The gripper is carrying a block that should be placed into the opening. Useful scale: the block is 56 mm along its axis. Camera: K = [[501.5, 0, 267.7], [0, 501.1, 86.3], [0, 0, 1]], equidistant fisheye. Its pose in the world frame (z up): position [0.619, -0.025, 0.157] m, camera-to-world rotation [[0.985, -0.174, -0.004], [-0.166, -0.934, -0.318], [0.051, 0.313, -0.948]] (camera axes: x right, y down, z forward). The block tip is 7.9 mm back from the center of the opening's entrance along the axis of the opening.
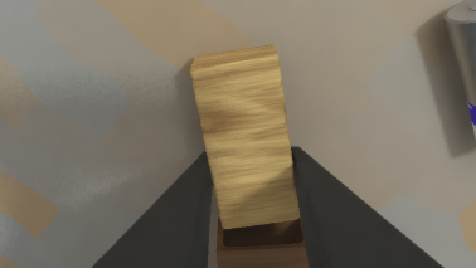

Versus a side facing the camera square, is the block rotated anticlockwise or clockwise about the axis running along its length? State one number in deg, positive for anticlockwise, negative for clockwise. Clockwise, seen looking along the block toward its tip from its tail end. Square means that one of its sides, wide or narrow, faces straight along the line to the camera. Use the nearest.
-3

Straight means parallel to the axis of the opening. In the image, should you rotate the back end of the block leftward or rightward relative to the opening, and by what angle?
Rightward, 6°

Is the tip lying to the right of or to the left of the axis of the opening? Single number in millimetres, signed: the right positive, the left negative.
-1

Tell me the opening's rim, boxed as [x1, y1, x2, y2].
[222, 215, 304, 247]

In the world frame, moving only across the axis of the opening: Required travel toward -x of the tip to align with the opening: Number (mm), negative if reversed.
-1

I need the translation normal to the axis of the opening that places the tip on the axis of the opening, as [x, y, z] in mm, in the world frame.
[0.5, -0.1, -0.3]

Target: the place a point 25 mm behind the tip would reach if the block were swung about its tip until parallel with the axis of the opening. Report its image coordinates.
(257, 147)

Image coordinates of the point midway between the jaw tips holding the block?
(252, 156)

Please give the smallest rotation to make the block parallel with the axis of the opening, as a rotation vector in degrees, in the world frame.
[0, 0, -6]

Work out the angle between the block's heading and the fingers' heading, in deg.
90

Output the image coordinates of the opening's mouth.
(262, 231)

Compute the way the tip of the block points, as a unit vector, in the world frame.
[-0.03, -1.00, 0.00]

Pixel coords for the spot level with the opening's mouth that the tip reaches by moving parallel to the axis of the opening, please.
(261, 231)

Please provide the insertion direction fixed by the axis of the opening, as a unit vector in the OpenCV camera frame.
[0.03, 0.95, 0.32]
